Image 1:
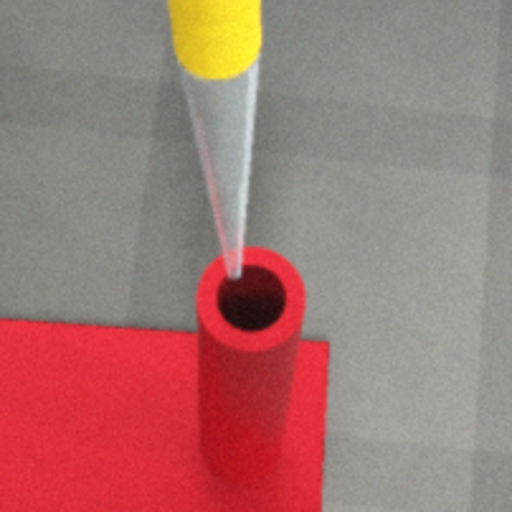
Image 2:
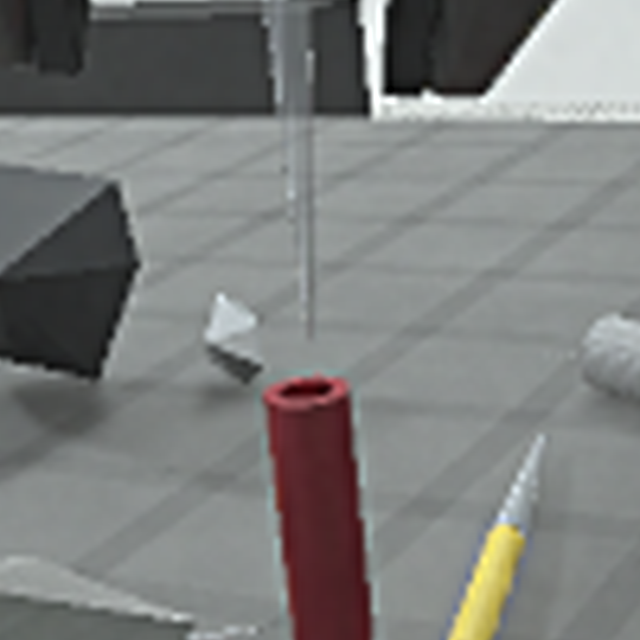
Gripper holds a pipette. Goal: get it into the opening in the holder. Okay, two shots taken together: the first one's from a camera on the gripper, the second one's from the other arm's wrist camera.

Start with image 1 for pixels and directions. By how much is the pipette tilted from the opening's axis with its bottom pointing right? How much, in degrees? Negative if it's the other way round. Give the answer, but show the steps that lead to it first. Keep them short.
Bottom at (234, 273)
50 mm back along its center line: (216, 33)
If it were straight, that would be at (244, 36)
The difference has a component of 28.4 px left
At about 14.3 px/mm, that's 28.4 / 14.3 = 2.0 mm
Its top leans asin(2.0 / 50) = 2° that way, so its bottom points right
Final answer: 2
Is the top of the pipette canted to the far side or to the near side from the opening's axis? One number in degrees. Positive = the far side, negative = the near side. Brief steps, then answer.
If it were straight, the pipette would be seen about 19° from end-on
It's seen about 20° from end-on
Its top leans 20 - 19 = 1° to the far side, so its bottom points to the near side
Final answer: 1
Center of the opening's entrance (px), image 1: (251, 298)
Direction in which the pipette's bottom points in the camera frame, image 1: [0.02, 0.40, 0.92]
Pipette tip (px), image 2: (313, 341)
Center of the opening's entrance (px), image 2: (306, 390)
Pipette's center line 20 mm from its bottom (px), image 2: (301, 183)
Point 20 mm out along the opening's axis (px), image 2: (288, 235)
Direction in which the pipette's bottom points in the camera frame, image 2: [0.08, 0.94, 0.35]
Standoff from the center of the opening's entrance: 6.6 mm
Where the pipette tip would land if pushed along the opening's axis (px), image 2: (318, 391)
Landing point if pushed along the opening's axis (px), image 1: (233, 295)
